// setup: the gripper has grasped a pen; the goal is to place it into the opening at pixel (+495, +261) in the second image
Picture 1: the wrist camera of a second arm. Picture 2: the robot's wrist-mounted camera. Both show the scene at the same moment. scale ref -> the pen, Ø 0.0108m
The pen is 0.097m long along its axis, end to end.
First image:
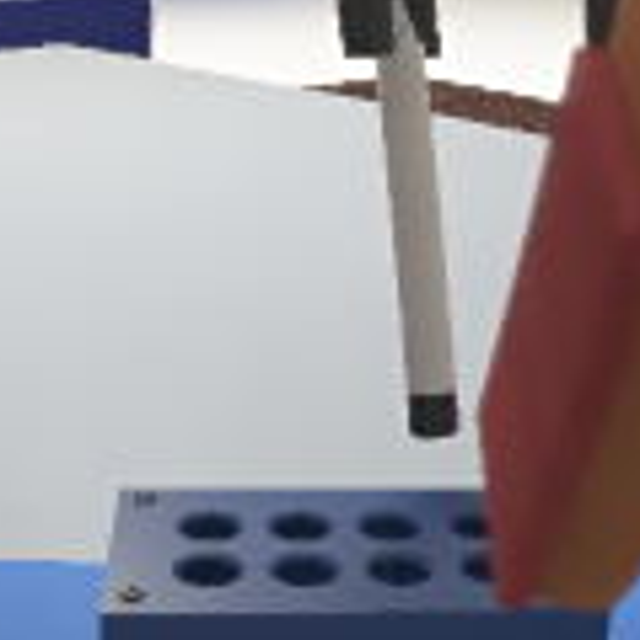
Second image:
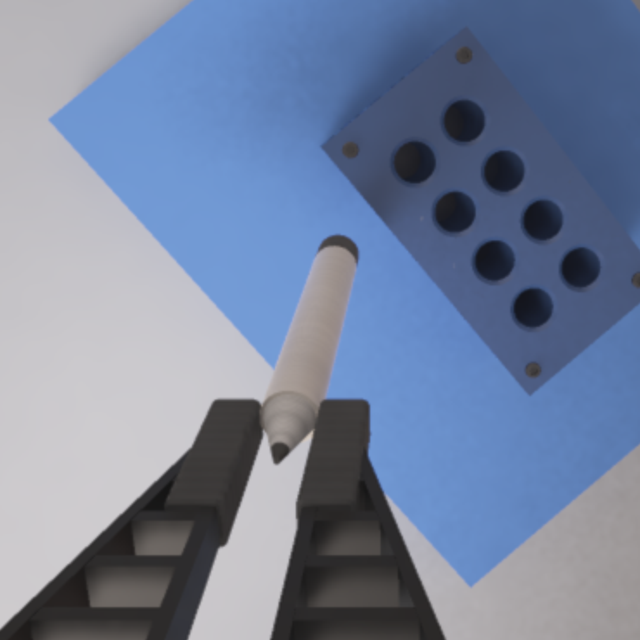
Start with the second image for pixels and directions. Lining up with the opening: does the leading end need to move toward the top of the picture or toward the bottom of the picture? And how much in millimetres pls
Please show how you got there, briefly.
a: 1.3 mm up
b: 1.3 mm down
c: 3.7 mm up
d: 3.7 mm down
Leading end at (338, 252), opening at (495, 261)
Gap along the axis ≈ 5.7 mm
Pushed straight in, it lands at (338, 250)
Its miss has a component of 13.6 px toward the top of the picture
Scale that way ≈ 3.64 px/mm
Offset = 13.6 / 3.64 = 3.7 mm
So: d
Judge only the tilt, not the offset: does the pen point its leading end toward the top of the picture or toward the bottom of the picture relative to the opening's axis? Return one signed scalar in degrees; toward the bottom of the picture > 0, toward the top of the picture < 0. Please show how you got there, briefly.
Leading end at (338, 252)
50 mm back along its center line: (314, 335)
If it were straight, that would be at (345, 281)
The difference has a component of 54.4 px toward the bottom of the picture
At about 4.7 px/mm, that's 54.4 / 4.7 = 11.6 mm
Its back end leans asin(11.6 / 50) = 13° that way, so its leading end points toward the top of the picture
So: -13
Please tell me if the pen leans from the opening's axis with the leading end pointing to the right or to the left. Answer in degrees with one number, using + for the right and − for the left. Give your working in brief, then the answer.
Leading end at (338, 252)
50 mm back along its center line: (314, 335)
If it were straight, that would be at (345, 281)
The difference has a component of 31.9 px to the left
At about 4.81 px/mm, that's 31.9 / 4.81 = 6.6 mm
Its back end leans asin(6.6 / 50) = 8° that way, so its leading end points to the right
So: +8
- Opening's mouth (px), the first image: (300, 525)
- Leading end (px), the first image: (435, 435)
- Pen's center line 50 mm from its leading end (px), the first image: (414, 203)
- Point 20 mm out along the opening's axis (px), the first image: (302, 432)
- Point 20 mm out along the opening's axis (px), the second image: (511, 271)
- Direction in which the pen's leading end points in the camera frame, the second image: [0.00, -0.36, 0.93]
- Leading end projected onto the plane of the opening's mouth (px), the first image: (433, 459)
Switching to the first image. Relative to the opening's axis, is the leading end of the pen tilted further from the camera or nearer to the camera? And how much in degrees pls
Nearer, 14°
